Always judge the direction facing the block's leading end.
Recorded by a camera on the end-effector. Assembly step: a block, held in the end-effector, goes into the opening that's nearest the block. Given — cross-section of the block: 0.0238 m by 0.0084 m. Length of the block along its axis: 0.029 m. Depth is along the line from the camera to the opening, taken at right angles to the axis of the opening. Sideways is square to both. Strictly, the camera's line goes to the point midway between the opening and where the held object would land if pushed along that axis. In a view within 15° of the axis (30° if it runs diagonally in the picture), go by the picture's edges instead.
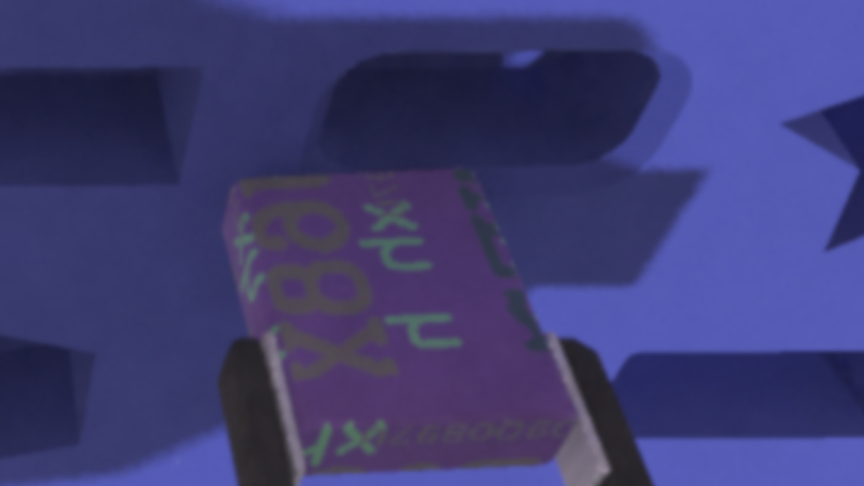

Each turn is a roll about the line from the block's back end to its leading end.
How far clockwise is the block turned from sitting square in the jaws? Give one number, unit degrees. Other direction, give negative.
2
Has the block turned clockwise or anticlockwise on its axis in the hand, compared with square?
clockwise
